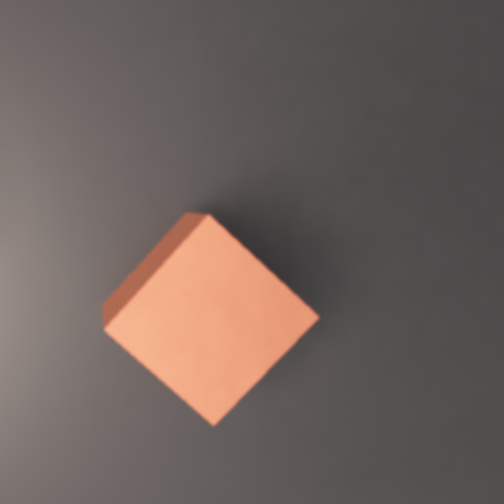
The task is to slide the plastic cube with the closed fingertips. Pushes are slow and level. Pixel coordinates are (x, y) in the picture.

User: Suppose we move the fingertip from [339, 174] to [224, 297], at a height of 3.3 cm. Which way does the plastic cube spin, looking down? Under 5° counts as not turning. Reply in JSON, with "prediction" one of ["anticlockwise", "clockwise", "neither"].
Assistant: {"prediction": "neither"}
